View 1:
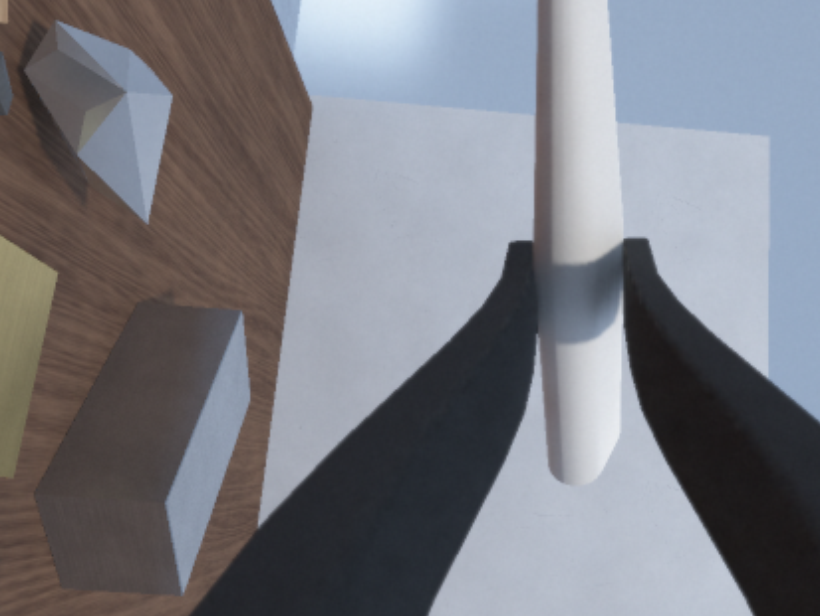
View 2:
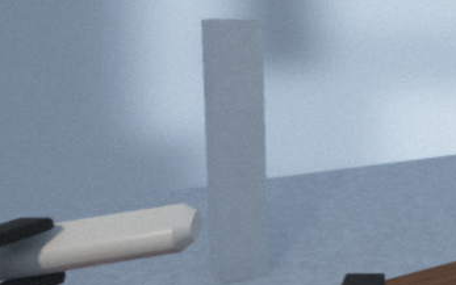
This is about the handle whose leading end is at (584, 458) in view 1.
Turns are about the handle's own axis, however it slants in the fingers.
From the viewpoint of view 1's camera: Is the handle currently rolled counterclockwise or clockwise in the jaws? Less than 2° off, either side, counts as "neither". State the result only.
Clockwise
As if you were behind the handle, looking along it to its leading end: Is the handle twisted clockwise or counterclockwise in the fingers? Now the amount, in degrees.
26° clockwise
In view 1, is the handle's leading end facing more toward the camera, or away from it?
Away
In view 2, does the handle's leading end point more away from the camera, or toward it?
Toward
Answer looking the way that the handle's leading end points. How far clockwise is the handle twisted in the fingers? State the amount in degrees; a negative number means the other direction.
+26
